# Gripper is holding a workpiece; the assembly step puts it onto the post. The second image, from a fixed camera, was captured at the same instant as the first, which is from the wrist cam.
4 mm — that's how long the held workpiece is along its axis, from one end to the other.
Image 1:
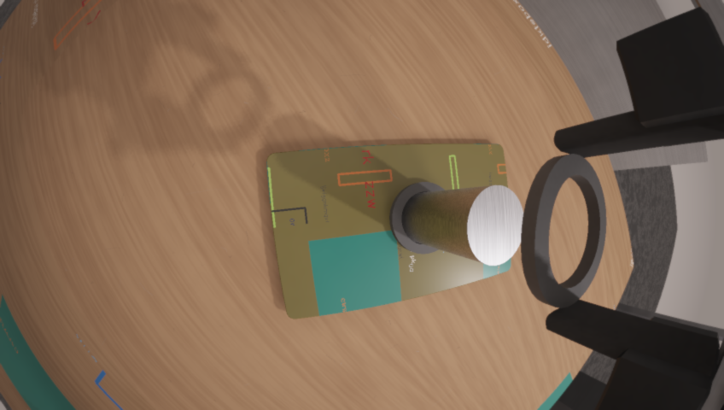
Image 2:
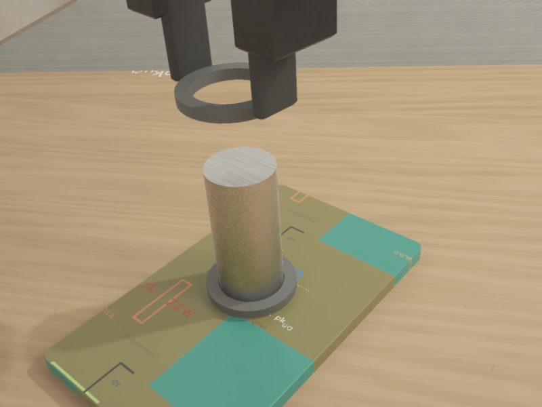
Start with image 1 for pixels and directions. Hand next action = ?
It's lined up and straight, so slide it straight on.
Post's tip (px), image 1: [498, 225]
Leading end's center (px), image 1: [565, 230]
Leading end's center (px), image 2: [232, 97]
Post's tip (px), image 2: [239, 165]
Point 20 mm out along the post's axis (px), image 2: [234, 114]
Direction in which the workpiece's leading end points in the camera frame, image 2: [0.06, 0.81, 0.58]
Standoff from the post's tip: 26.2 mm
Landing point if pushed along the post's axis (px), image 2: [239, 165]
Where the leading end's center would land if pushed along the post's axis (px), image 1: [498, 224]
